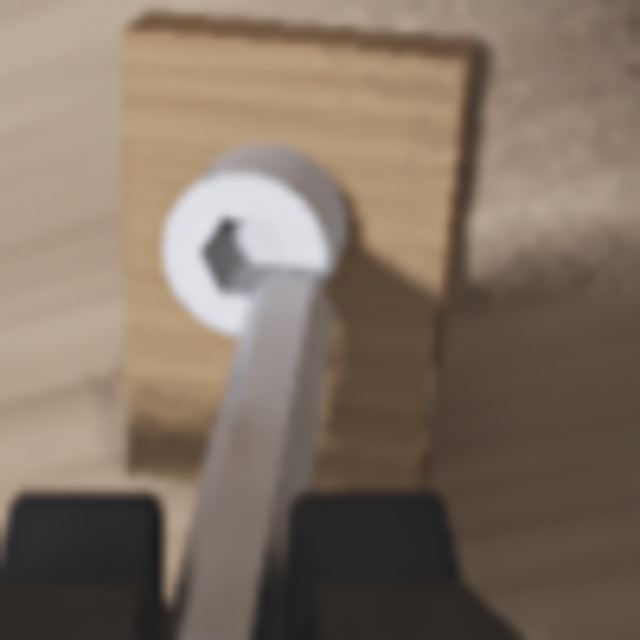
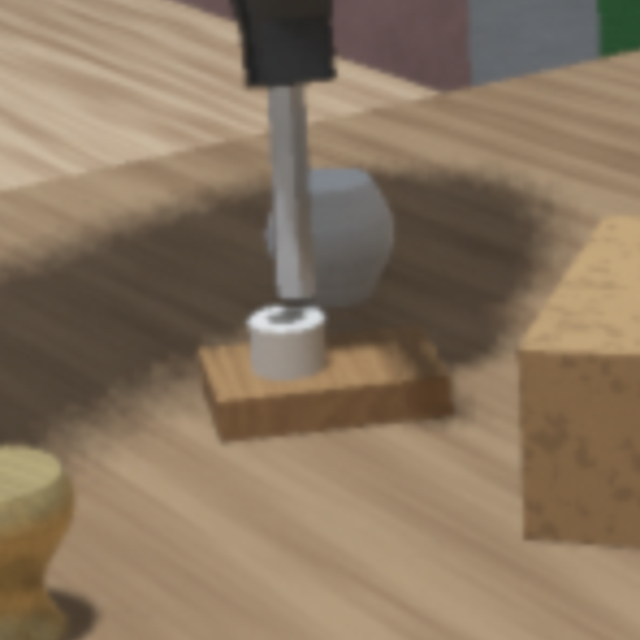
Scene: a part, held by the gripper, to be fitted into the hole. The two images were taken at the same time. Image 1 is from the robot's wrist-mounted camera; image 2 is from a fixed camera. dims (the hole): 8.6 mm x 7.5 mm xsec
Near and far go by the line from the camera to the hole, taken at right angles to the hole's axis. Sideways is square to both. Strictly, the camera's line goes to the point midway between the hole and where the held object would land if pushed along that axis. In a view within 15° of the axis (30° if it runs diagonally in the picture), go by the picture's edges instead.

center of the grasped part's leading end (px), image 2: [296, 296]
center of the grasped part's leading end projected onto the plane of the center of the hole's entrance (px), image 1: [296, 297]
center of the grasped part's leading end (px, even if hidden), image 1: [290, 307]
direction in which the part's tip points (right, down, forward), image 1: [0.12, -0.55, 0.83]
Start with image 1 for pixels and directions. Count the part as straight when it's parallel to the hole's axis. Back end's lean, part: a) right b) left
a
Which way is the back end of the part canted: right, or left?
It's canted right.
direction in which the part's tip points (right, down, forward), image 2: [0.07, 0.97, 0.23]
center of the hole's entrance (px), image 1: [243, 258]
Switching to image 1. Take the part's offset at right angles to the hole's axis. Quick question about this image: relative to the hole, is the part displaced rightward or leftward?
It's displaced rightward.
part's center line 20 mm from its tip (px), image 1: [268, 414]
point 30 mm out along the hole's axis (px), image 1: [149, 402]
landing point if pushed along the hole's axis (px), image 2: [297, 308]
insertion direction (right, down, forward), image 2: [0.08, 0.93, 0.35]
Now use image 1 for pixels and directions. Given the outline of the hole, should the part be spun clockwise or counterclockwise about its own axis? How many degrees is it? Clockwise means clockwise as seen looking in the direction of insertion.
2° clockwise
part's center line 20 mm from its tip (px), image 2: [291, 196]
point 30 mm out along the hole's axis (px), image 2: [276, 169]
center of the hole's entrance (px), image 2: [286, 317]
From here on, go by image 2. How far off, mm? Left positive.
-2.4 mm
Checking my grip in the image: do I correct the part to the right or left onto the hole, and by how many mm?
Left, 2.4 mm
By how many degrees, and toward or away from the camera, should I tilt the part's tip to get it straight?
7 degrees, away from the camera.
